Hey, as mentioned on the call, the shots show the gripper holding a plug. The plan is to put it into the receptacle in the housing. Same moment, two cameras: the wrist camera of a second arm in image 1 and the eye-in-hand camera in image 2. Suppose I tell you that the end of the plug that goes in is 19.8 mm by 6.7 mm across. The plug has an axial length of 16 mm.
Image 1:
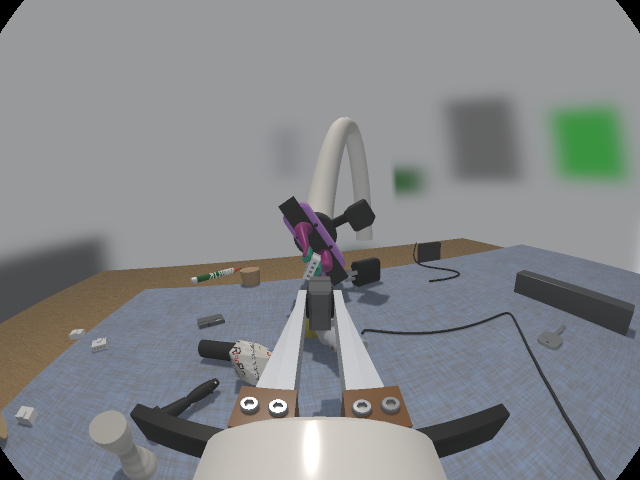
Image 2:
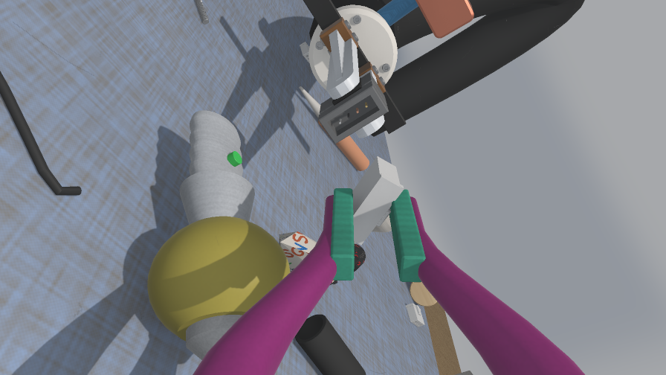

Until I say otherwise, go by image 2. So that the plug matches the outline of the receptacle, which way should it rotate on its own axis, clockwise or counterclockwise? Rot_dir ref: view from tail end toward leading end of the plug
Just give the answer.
clockwise
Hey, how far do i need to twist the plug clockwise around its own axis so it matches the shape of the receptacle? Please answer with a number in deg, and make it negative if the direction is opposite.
+26
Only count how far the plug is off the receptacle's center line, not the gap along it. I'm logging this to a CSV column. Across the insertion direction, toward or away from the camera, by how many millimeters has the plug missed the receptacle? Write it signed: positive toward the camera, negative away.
-6.0
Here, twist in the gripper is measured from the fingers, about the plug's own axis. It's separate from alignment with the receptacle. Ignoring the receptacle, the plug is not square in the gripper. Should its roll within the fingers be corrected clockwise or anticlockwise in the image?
Anticlockwise
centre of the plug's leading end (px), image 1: (311, 269)
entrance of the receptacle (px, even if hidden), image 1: (320, 294)
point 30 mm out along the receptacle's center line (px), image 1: (320, 278)
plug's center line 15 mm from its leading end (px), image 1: (312, 264)
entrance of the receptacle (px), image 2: (353, 116)
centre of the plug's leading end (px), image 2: (368, 186)
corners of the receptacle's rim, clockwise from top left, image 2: (327, 122), (370, 94), (379, 109), (336, 136)
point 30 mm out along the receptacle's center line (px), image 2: (354, 144)
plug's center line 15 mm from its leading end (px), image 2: (370, 211)
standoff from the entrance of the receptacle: 49.3 mm
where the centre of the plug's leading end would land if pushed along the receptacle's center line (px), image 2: (363, 129)
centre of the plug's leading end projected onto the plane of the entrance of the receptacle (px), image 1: (308, 294)
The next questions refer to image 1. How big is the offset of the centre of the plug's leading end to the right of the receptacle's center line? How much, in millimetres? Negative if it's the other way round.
-7.1
